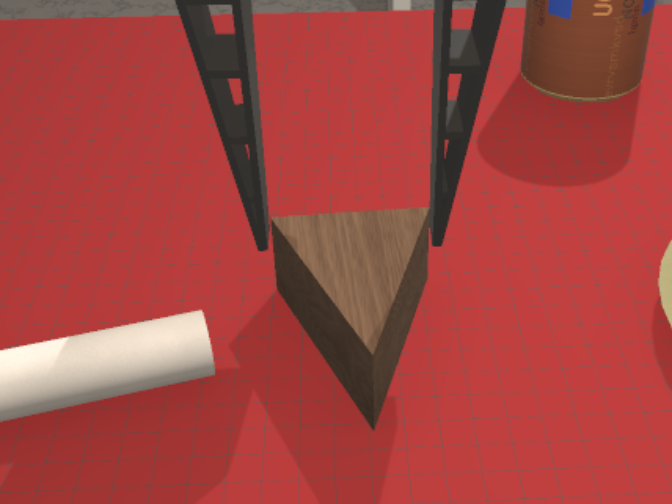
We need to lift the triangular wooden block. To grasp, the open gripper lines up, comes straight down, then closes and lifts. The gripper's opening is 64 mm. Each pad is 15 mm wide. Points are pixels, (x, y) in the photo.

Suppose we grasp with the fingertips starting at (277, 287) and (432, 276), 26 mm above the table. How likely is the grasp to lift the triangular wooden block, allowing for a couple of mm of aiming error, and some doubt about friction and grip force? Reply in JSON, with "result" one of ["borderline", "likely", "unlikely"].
{"result": "likely"}
